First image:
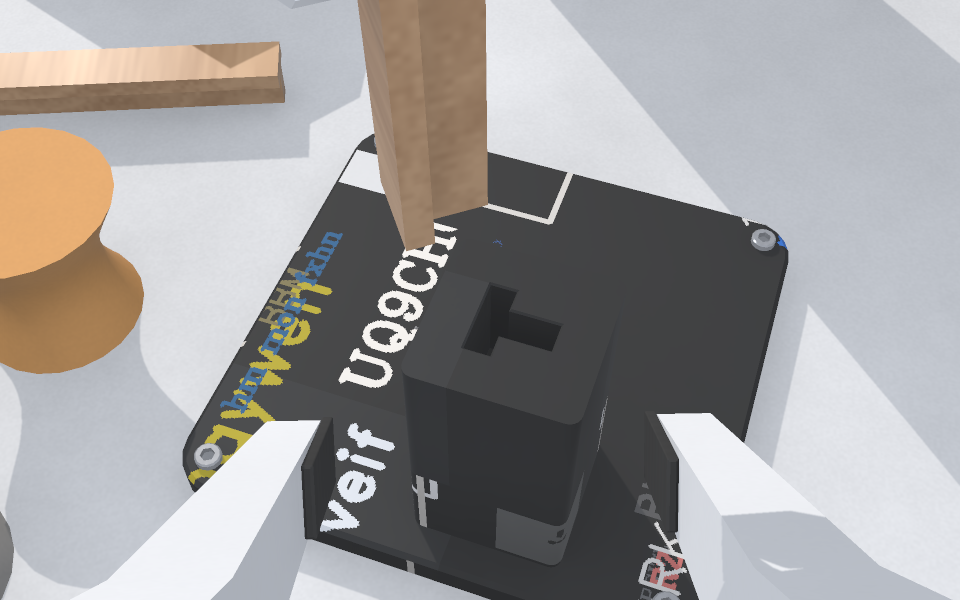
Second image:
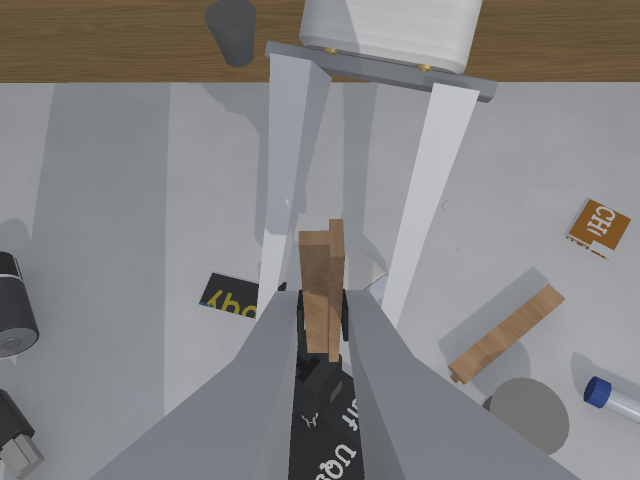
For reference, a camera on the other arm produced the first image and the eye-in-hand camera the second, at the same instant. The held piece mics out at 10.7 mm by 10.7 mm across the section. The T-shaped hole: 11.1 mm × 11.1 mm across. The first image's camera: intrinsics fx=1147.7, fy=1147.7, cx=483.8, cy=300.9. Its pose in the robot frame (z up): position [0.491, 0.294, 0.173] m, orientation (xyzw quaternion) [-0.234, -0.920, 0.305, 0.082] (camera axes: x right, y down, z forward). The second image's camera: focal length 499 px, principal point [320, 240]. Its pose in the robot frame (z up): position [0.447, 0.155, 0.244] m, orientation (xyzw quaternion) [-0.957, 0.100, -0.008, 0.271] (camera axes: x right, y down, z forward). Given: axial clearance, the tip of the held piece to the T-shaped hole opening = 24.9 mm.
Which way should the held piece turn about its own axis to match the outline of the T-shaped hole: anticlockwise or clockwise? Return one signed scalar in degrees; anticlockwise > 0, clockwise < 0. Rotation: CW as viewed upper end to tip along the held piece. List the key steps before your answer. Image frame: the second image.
Across its tip, its midline runs from [307, 347] to [338, 347]
Matched to the T-shaped hole, that would run from [310, 338] to [335, 356]
So it's rolled about 38° anticlockwise
So: -38
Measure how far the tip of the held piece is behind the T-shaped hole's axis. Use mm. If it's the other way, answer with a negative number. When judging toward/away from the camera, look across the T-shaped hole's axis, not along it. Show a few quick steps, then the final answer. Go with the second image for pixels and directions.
The second image: tip at [322, 347], T-shaped hole at [300, 363]
The first image: tip at [438, 203], T-shaped hole at [516, 326]
Let g be the gap along the axis, d the offset away from the second image's camera, and s the offset to the right in the second image
s ≈ 9.0 mm
In the second image it looks 3.4 mm out along the axis: 0.31 g + 0.95 d - 0.07 s = 3.4
In the first image it looks 13.5 mm out along the axis: 0.58 g - 0.7 d - 0.41 s = 13.5
Solving: g = 24.9 mm, d = -3.9 mm
So: -3.9
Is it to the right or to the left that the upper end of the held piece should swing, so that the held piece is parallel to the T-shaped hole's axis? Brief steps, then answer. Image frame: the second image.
Tip at [322, 347]
50 mm back along its center line: [321, 278]
If it were straight, that would be at [316, 284]
The difference has a component of 6.6 px to the right
At about 3.73 px/mm, that's 6.6 / 3.73 = 1.8 mm
Its upper end leans asin(1.8 / 50) = 2° that way, so its tip points to the left
So: left
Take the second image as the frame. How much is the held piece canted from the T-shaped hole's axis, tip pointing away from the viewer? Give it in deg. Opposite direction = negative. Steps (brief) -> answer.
If it were straight, the held piece would be seen about 19° from end-on
It's seen about 21° from end-on
Its upper end leans 21 - 19 = 2° away from the viewer, so its tip points toward the viewer
So: -2
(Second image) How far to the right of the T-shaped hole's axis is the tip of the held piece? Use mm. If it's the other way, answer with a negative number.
9.0
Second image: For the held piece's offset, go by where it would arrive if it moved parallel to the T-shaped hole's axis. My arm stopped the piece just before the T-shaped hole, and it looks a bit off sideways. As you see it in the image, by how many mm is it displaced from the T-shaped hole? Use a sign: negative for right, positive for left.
-9.0 mm
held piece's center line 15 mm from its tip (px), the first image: [432, 112]
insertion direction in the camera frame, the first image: [-0.01, 0.60, 0.80]
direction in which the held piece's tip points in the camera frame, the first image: [0.01, 0.56, 0.83]
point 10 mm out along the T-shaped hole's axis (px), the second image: [299, 355]
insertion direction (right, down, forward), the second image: [0.04, 0.52, 0.85]
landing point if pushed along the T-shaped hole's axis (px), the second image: [324, 368]
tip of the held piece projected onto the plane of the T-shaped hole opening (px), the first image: [442, 329]
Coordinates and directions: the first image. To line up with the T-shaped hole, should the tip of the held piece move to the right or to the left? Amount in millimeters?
right, 9.8 mm
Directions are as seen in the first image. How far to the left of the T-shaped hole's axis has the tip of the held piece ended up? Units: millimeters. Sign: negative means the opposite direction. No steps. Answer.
9.8
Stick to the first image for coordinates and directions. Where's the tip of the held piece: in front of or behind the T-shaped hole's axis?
in front
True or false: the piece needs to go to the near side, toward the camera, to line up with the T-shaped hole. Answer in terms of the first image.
False
